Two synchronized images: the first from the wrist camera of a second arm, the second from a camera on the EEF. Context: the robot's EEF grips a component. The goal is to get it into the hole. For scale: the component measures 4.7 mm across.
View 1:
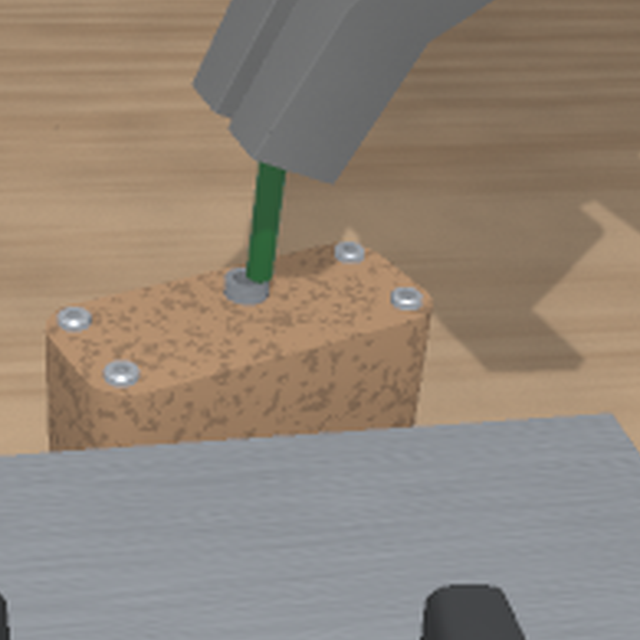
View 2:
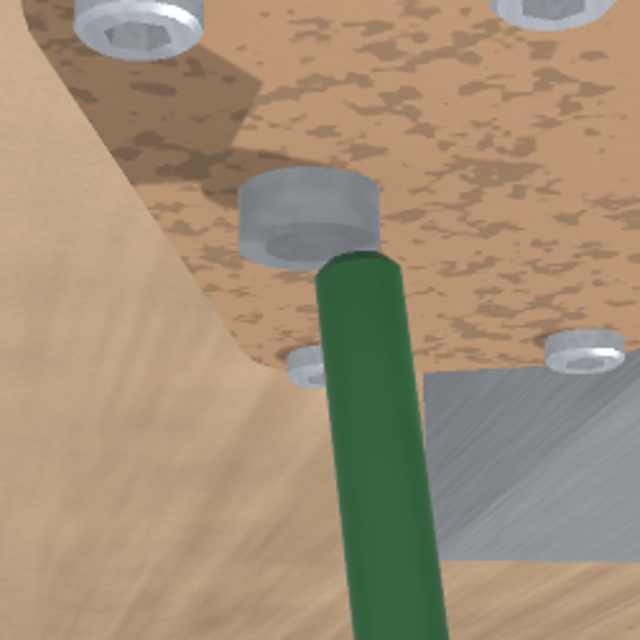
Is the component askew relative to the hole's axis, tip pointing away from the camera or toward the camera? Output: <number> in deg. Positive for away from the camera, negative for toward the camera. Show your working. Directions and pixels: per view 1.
Tip at (258, 277)
20 mm back along its center line: (271, 176)
If it were straight, that would be at (266, 171)
The difference has a component of 4.8 px toward the camera
At about 2.72 px/mm, that's 4.8 / 2.72 = 1.8 mm
Its tail end leans asin(1.8 / 20) = 5° that way, so its tip points away from the camera
Final answer: +5
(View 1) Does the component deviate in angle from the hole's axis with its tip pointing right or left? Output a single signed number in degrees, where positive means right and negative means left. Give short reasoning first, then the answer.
Tip at (258, 277)
20 mm back along its center line: (271, 176)
If it were straight, that would be at (266, 171)
The difference has a component of 5.1 px right
At about 6.21 px/mm, that's 5.1 / 6.21 = 0.8 mm
Its tail end leans asin(0.8 / 20) = 2° that way, so its tip points left
Final answer: -2
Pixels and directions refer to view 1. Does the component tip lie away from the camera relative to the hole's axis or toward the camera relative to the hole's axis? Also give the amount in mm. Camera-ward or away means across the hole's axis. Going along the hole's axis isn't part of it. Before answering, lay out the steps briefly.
View 1: tip at (258, 277), hole at (247, 278)
View 2: tip at (356, 261), hole at (309, 247)
Let g be the gap along the axis, d the offset away from view 1's camera, and s the offset to the right in view 1
s ≈ 2.0 mm
In view 1 it looks 0.1 mm out along the axis: 0.87 g + 0.5 d = 0.1
In view 2 it looks 2.5 mm across the axis (right is positive): -0.92 d + 0.39 s = 2.5
Solving: g = 1.2 mm, d = -1.9 mm
Final answer: Toward, 1.9 mm
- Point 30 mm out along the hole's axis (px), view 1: (257, 115)
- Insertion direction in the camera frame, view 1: [-0.04, 0.81, 0.58]
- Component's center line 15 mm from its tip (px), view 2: (390, 547)
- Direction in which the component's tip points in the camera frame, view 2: [-0.13, -0.90, 0.43]
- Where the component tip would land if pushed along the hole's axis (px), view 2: (355, 239)
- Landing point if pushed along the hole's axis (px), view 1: (258, 284)
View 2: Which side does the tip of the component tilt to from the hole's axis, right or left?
Left
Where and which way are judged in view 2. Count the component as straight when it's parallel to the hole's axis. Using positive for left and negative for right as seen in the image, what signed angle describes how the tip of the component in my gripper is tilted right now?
6°
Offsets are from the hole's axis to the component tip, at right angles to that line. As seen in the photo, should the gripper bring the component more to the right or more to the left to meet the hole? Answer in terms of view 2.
It should bring it more to the left.
